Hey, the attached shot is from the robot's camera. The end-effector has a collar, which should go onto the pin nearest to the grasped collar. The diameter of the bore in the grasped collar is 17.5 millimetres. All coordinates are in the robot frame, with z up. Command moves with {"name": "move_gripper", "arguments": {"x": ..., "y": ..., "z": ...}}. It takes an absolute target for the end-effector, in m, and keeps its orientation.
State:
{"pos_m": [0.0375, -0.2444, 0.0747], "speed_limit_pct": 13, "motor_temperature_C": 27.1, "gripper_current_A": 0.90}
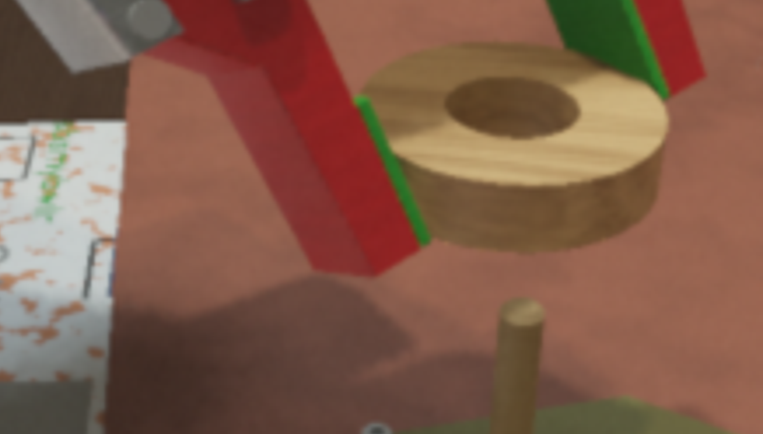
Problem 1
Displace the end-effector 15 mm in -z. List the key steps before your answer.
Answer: Now at [0.0375, -0.2444, 0.0747]
Move by [0.0000, 0.0000, -0.0150]
x: 0.0375 + 0.0000 = 0.0375
y: -0.2444 + 0.0000 = -0.2444
z: 0.0747 - 0.0150 = 0.0597
So: {"name": "move_gripper", "arguments": {"x": 0.0375, "y": -0.2444, "z": 0.0597}}
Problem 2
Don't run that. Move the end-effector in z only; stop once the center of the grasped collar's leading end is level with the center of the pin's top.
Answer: {"name": "move_gripper", "arguments": {"x": 0.0375, "y": -0.2444, "z": 0.0562}}
